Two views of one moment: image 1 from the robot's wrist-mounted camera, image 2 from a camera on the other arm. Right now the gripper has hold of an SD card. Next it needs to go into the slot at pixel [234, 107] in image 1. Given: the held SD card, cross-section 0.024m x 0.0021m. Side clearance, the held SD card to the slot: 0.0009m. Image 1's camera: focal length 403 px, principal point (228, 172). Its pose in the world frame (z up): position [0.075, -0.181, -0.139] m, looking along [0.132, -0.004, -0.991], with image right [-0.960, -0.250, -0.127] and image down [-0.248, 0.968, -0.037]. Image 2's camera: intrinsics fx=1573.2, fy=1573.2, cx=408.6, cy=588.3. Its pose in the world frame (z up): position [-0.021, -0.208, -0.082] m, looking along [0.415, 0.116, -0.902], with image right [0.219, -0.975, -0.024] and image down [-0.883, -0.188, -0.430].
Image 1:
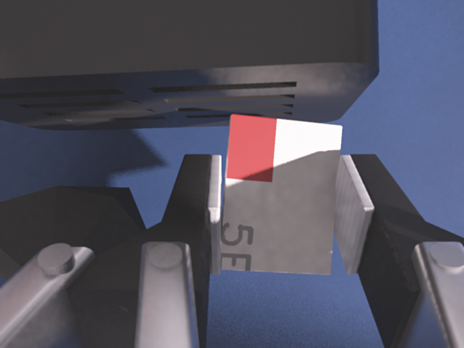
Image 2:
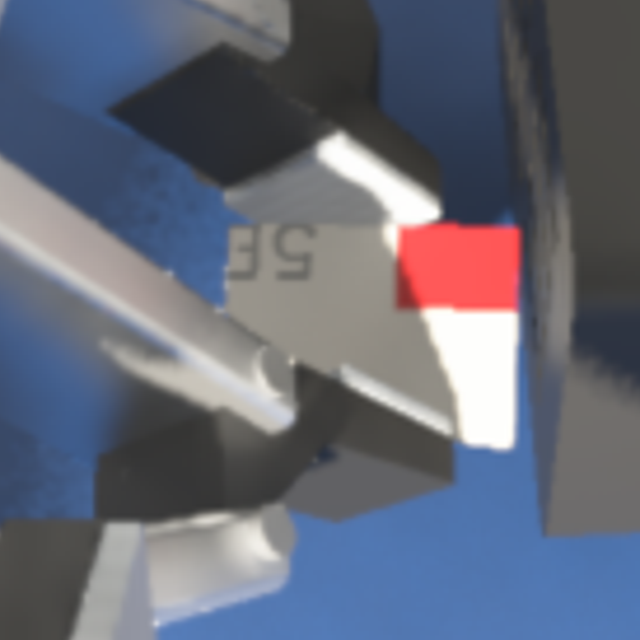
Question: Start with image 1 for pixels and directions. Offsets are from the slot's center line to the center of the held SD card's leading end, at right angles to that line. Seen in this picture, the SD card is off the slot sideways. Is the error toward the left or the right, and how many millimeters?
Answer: Toward the right, 11.3 mm
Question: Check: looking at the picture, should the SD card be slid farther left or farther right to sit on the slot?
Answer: Farther left
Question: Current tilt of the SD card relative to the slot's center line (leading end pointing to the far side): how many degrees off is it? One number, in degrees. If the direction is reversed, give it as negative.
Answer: -1
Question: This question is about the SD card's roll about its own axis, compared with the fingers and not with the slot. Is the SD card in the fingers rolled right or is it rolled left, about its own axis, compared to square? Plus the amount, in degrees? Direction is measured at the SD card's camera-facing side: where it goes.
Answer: 9 deg right
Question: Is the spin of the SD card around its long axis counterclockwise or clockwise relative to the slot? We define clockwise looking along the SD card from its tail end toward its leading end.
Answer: Clockwise
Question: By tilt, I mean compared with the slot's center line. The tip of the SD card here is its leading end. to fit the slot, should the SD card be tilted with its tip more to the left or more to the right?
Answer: left
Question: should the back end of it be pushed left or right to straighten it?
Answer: right
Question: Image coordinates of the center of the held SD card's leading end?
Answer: (286, 120)
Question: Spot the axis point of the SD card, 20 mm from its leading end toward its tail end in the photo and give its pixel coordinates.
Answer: (278, 214)
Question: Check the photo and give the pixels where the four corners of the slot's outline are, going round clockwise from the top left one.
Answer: (174, 108), (293, 104), (293, 107), (179, 111)
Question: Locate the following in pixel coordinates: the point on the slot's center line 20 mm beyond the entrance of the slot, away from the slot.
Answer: (235, 199)
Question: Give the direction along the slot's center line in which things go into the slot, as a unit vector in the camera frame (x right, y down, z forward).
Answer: [-0.01, -1.00, 0.04]
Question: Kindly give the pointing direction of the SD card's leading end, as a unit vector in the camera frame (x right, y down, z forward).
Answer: [0.08, -1.00, 0.02]
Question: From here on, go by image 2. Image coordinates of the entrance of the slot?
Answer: (537, 259)
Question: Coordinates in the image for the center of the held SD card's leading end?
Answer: (515, 336)
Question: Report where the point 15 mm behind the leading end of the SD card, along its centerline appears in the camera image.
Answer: (378, 333)
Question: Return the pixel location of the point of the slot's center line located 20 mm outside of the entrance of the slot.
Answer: (361, 267)
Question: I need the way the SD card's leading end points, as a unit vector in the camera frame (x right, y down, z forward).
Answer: [1.00, 0.03, -0.05]
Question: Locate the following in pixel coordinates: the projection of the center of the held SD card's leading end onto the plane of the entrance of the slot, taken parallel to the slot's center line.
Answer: (546, 335)
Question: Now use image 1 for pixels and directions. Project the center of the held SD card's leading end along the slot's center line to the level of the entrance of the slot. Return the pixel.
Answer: (286, 104)
